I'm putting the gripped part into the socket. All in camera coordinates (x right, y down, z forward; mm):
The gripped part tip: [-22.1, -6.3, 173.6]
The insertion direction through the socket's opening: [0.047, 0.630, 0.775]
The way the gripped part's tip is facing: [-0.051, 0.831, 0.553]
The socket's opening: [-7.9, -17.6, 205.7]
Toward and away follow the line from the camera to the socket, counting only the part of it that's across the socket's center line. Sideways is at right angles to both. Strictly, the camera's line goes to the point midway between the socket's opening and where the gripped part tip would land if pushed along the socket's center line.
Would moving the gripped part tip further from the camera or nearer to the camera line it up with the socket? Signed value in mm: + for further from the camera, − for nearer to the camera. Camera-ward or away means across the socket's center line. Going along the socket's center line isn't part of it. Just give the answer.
+26.4

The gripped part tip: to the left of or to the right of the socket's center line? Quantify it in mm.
Left, 17.9 mm

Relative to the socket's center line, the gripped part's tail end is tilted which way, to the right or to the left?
Right

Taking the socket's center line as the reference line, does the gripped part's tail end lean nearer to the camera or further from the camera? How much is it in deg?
Further, 16 deg
